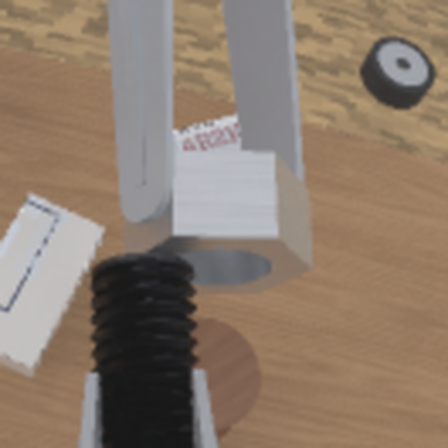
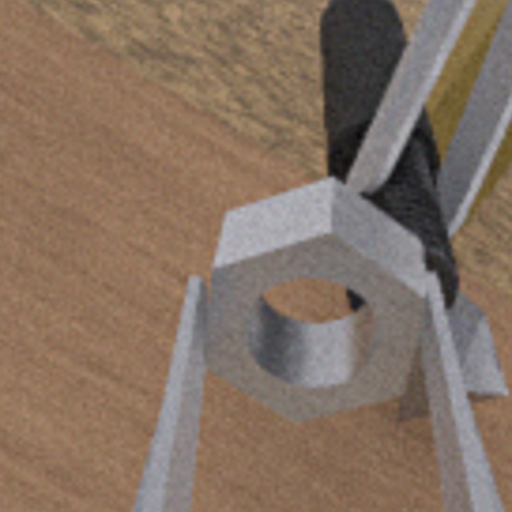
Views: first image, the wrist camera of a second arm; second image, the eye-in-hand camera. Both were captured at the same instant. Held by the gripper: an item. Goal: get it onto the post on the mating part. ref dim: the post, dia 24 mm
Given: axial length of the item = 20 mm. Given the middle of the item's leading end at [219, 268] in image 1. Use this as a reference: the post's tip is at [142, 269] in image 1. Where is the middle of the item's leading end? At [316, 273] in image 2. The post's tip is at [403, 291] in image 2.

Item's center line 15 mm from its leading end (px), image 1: [218, 208]
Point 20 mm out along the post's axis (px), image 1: [139, 186]
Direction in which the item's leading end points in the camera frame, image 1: [-0.02, 0.95, -0.32]
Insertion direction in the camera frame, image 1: [0.03, 0.96, -0.29]
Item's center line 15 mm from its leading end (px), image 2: [312, 317]
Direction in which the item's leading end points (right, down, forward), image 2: [0.04, -0.47, 0.88]
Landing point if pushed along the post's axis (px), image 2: [315, 268]
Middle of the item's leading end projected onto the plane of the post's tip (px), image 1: [219, 275]
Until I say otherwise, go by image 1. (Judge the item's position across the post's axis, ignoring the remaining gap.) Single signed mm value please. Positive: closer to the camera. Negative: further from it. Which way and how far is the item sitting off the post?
-7.4
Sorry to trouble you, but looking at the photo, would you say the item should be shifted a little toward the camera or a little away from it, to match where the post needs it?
toward
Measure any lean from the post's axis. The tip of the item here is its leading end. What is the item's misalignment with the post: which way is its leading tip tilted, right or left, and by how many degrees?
Left, 2.8 degrees
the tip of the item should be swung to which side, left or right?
right
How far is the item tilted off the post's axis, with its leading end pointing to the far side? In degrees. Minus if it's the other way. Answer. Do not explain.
-1.4
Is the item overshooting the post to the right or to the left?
right
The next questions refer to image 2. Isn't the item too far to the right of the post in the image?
No
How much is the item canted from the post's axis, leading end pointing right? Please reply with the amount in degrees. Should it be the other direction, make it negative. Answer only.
2.9
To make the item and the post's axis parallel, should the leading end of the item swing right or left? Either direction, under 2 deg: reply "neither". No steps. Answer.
Left
